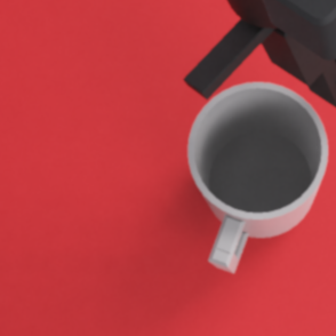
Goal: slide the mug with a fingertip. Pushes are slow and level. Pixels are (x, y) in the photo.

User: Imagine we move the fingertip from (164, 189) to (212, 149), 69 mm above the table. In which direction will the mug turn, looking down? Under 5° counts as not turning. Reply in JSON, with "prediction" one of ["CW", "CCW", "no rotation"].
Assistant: {"prediction": "CW"}
